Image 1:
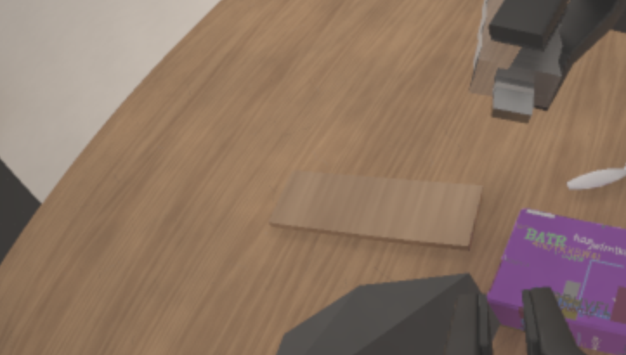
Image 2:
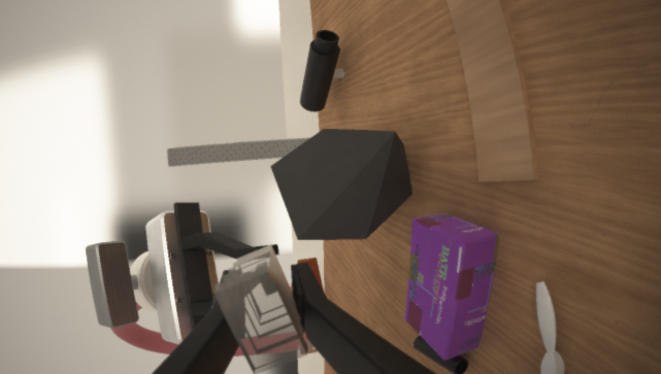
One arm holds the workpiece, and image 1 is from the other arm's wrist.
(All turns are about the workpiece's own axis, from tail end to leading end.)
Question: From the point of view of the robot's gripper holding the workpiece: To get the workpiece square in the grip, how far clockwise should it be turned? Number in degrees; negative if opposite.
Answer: 18
